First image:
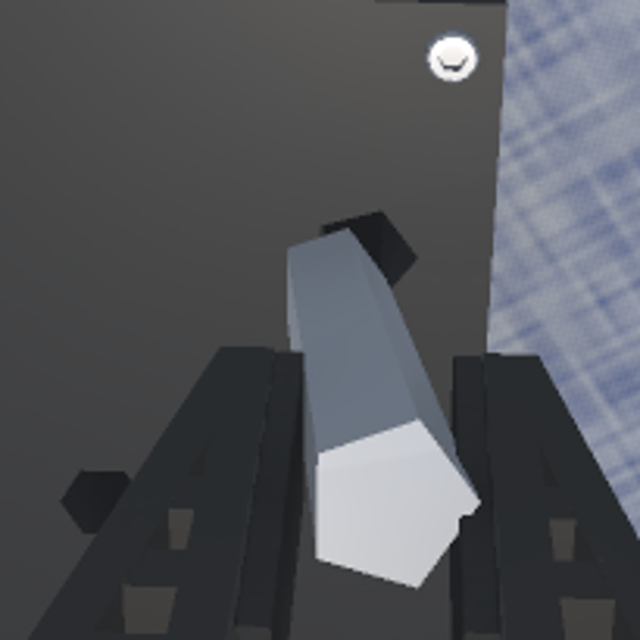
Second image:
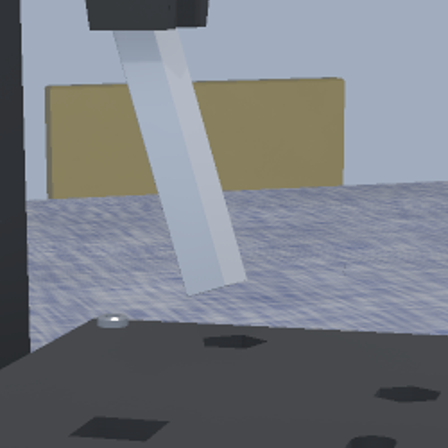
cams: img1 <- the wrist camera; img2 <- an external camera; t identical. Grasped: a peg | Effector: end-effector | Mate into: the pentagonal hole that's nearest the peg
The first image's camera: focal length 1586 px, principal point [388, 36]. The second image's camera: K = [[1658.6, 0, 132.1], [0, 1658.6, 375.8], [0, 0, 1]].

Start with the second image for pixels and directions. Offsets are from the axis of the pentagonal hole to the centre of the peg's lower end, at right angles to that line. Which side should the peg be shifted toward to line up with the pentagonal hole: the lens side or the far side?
the far side
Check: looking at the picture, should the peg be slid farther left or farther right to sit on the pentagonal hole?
Farther right
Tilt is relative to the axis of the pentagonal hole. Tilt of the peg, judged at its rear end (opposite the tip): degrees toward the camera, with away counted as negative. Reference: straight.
-11°
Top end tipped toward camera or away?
away
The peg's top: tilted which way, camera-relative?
Away from the camera.
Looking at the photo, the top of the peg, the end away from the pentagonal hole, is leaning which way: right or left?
left
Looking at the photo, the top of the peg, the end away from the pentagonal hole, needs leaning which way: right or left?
right
